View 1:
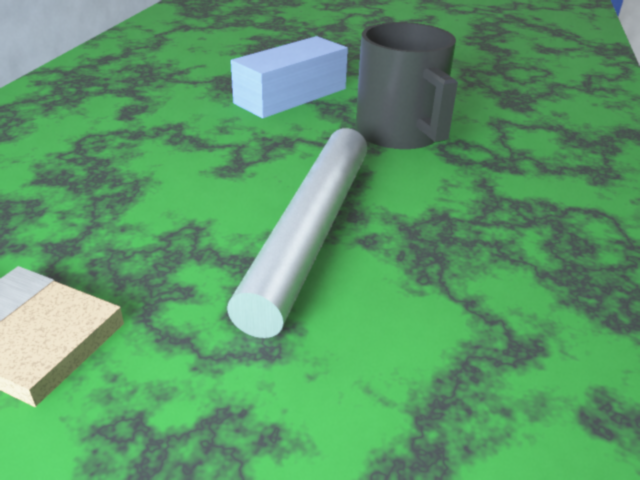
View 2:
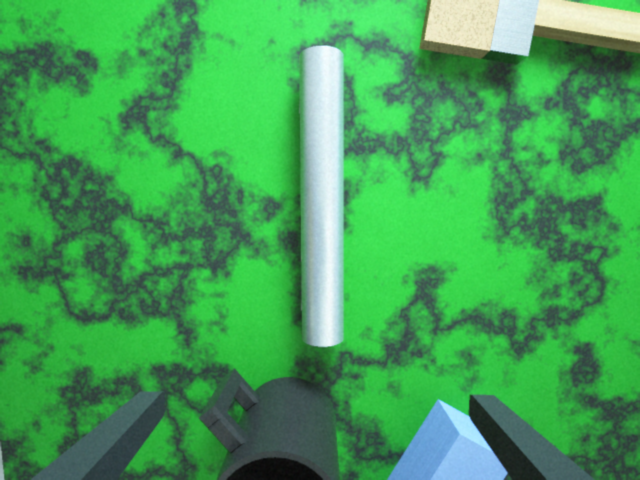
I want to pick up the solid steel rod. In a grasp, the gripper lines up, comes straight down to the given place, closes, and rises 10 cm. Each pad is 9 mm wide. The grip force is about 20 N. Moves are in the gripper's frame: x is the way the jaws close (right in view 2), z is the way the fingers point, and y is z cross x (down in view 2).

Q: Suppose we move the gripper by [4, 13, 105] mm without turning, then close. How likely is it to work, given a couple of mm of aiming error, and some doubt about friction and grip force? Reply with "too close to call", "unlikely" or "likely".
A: unlikely

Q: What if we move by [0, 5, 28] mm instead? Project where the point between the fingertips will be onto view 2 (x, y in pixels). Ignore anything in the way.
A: [317, 376]

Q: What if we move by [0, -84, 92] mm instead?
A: [319, 180]

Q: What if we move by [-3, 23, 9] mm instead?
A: [307, 447]

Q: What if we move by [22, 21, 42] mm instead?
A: [363, 394]
